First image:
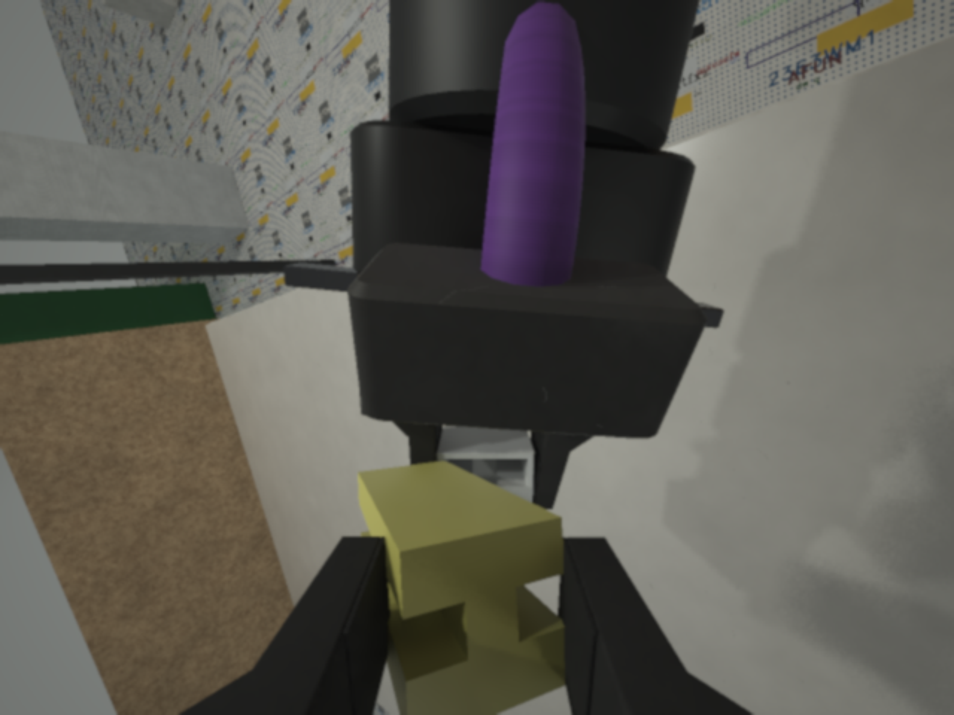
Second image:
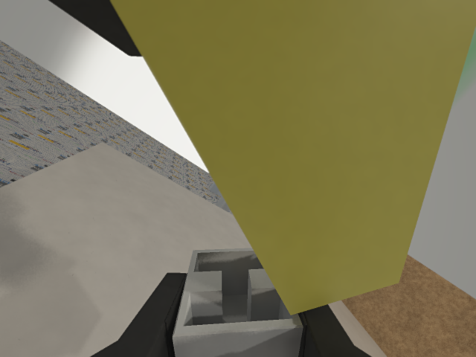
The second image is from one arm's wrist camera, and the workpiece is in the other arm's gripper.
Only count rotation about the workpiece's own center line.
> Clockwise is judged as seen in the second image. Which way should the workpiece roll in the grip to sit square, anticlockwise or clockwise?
Clockwise
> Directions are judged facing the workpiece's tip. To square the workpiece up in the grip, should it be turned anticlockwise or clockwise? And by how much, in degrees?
Anticlockwise, 4°
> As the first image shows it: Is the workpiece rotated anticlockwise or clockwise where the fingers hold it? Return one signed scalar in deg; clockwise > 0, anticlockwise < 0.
-4
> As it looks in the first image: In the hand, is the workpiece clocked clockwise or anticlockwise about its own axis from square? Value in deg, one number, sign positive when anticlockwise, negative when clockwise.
4
